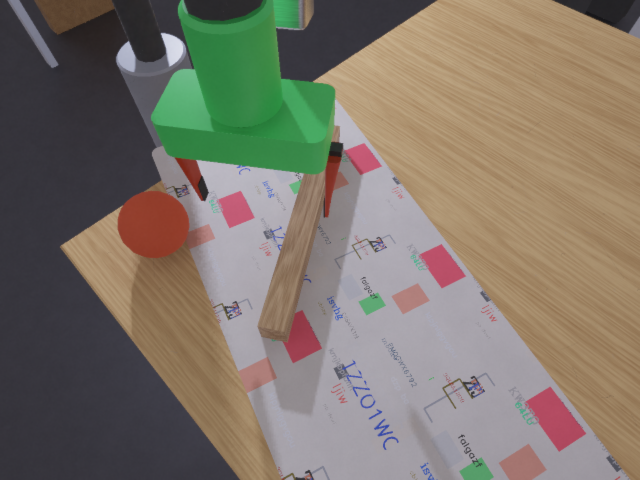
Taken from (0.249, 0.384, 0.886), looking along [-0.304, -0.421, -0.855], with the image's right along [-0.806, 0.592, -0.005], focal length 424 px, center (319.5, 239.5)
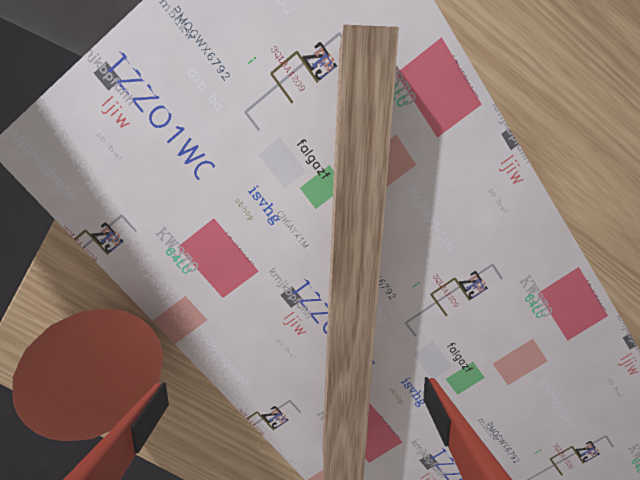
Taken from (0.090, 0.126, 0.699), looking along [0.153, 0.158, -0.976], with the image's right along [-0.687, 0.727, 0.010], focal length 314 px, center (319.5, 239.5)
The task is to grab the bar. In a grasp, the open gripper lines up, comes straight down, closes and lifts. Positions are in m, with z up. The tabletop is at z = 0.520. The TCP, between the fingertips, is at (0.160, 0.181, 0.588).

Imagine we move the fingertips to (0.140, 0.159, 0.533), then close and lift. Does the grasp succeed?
Yes.
